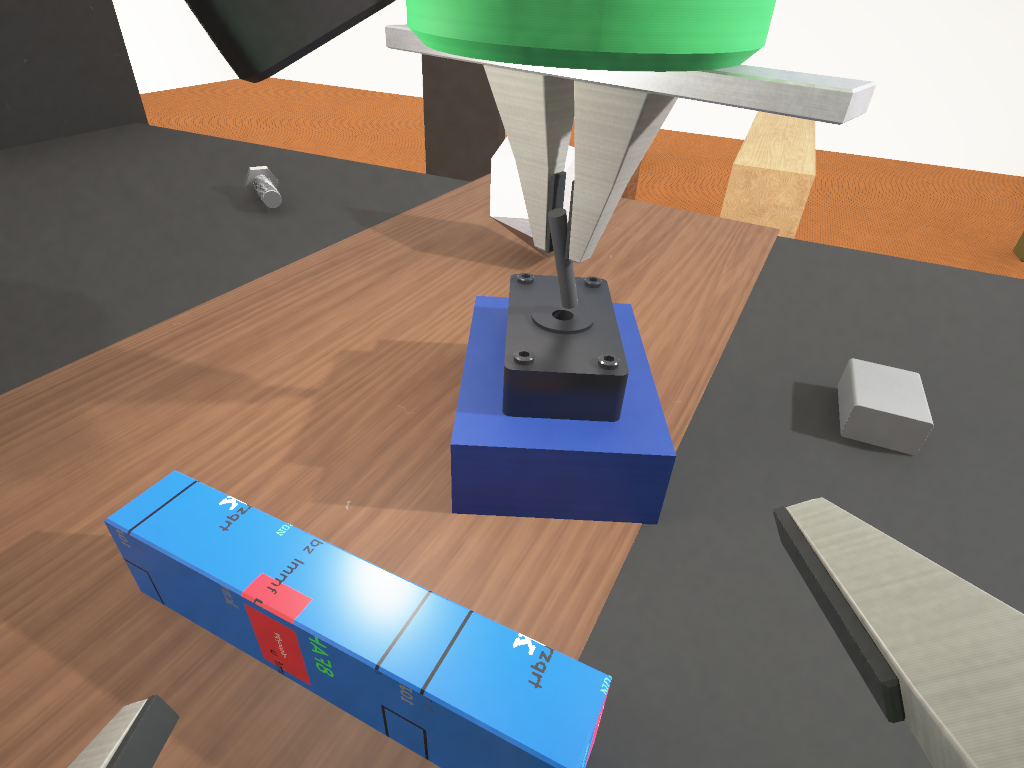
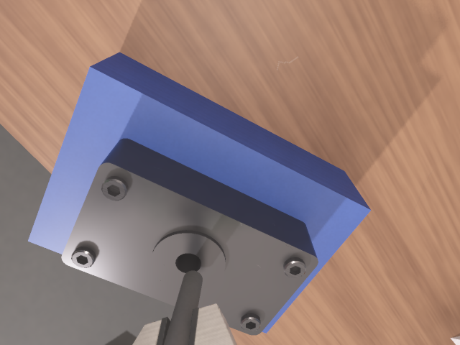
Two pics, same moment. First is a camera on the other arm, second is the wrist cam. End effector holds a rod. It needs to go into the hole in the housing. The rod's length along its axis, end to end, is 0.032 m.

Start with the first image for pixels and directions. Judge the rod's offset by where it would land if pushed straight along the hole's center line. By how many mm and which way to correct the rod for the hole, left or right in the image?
1.9 mm left

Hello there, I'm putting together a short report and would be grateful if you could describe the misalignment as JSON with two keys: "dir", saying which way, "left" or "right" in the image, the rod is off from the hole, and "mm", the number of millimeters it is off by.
{"dir": "right", "mm": 1.9}

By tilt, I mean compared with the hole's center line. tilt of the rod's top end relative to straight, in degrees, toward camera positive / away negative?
+10°

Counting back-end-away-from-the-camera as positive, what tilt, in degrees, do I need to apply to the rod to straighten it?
10 degrees

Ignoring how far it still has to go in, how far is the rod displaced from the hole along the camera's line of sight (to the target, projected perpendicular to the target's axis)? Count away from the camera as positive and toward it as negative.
+2.9 mm

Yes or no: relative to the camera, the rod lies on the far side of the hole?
Yes

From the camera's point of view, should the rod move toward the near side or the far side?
Toward the near side.

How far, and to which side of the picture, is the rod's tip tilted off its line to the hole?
12° to the right

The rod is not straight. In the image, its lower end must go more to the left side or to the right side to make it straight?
left
